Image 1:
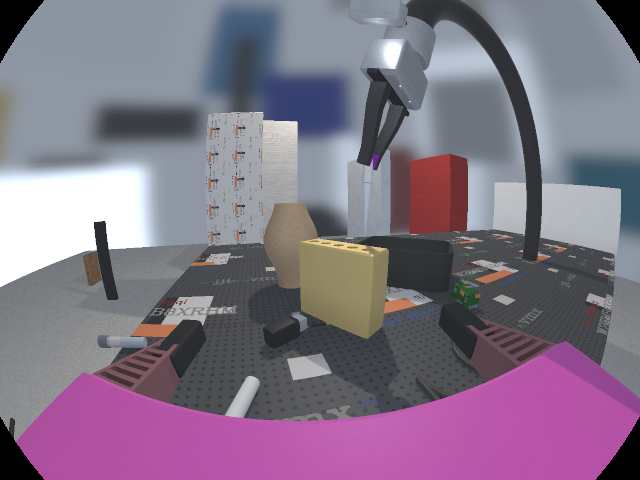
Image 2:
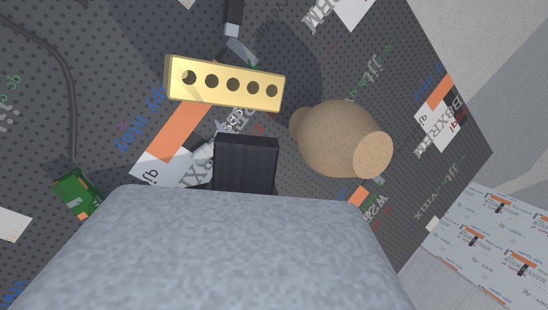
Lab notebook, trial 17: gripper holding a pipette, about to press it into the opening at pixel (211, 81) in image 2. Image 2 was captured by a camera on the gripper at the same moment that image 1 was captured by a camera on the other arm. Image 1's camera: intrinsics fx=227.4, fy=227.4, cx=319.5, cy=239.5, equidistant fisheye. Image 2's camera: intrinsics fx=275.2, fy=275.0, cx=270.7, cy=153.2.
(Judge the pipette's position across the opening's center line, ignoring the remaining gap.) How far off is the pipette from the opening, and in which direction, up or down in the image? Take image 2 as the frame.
29.5 mm down
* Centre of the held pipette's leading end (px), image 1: [364, 235]
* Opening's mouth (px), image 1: [352, 247]
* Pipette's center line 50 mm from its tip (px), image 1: [367, 188]
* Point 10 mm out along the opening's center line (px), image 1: [352, 237]
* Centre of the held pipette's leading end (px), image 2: [215, 121]
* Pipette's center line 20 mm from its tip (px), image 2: [221, 129]
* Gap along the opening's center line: 8.3 mm
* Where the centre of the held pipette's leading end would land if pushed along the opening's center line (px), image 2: [213, 118]
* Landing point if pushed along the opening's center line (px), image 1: [364, 242]
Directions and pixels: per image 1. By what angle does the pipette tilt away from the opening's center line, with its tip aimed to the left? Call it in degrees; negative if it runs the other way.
+3
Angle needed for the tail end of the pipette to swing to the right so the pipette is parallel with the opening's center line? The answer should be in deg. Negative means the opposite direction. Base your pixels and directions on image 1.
-3
